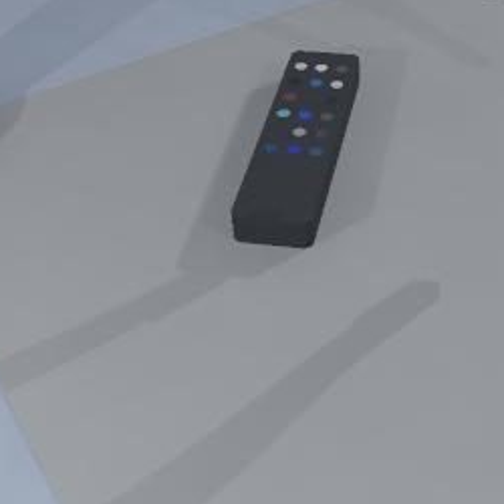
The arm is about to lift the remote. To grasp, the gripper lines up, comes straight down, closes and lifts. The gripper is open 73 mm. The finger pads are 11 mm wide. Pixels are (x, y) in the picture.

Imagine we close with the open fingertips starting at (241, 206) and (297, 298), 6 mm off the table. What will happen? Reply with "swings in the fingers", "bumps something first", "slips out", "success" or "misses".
bumps something first
